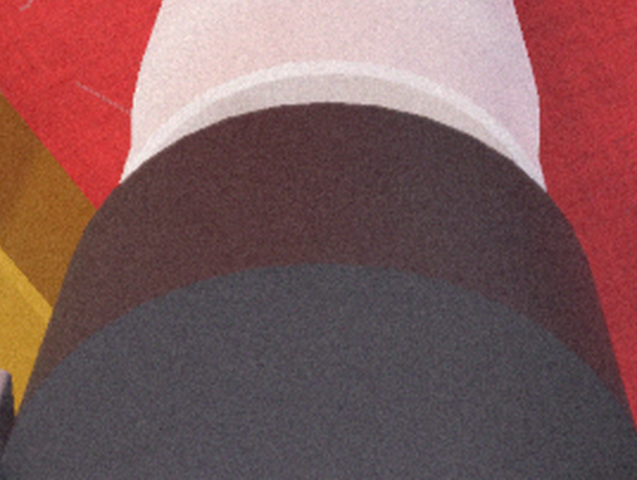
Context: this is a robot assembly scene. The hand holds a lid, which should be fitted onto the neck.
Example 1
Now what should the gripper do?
It's lined up and straight, so guide it straight on.

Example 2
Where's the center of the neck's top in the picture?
(332, 265)

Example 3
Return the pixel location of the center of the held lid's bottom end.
(330, 335)

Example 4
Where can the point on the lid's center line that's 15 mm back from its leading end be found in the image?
(326, 465)

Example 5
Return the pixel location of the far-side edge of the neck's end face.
(327, 435)

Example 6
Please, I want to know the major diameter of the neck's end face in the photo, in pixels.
433 px

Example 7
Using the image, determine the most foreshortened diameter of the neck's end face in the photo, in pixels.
360 px

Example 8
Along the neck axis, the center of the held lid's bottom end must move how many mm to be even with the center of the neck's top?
10.1 mm

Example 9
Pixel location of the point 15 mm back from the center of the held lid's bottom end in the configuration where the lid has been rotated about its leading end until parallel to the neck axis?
(326, 465)

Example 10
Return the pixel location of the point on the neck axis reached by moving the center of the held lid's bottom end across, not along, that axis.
(330, 336)

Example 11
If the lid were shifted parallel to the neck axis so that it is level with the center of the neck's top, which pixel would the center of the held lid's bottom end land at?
(332, 265)
